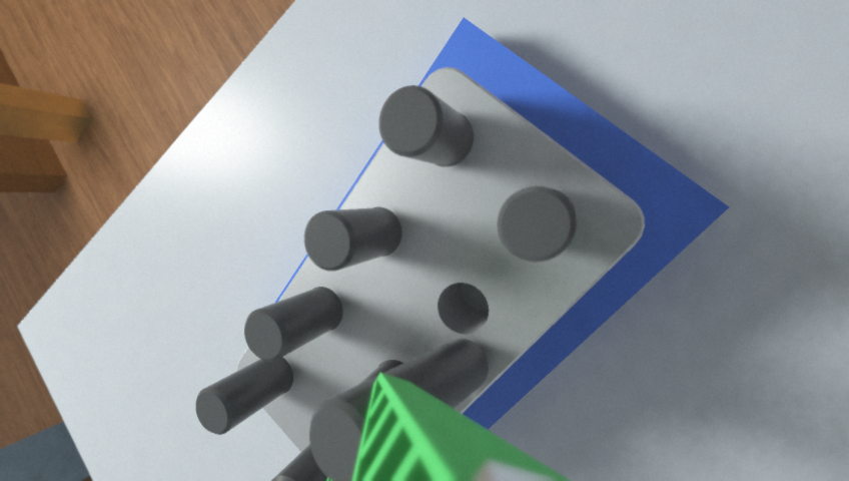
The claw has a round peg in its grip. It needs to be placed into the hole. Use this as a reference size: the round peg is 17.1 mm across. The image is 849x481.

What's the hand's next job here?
Swing the round peg's tail end 9.9° right and 6.1° down in the image, pivoting on its tip. Move the round peg 2 mm left and 18 mm up in the image. Then slide it straight in.
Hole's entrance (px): (462, 308)
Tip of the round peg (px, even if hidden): (465, 363)
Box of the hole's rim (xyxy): [437, 282, 488, 333]
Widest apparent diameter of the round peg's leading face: 46 px
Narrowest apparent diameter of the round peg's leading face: 38 px
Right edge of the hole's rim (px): (488, 311)
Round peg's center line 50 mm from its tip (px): (373, 421)
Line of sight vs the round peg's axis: 29.1°
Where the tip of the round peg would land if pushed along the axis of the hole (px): (466, 361)
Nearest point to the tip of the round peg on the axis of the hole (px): (461, 309)
